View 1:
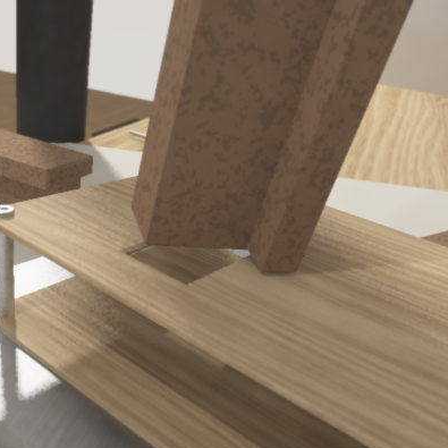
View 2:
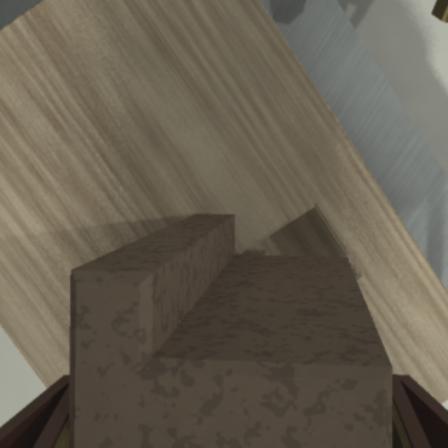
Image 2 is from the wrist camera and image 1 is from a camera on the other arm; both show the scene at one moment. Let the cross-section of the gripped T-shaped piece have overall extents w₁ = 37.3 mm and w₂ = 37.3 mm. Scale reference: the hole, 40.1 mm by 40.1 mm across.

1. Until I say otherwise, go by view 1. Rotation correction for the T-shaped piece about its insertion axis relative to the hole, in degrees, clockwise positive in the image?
-33

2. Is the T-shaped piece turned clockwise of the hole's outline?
Yes.

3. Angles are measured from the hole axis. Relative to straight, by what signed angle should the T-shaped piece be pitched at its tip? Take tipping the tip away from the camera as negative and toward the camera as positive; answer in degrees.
+6°

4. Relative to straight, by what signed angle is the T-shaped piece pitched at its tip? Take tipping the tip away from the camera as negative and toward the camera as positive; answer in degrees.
-6°

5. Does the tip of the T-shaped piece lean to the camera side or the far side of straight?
It leans to the far side, by 6°.

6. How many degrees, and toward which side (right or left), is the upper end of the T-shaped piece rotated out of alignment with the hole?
6° to the right
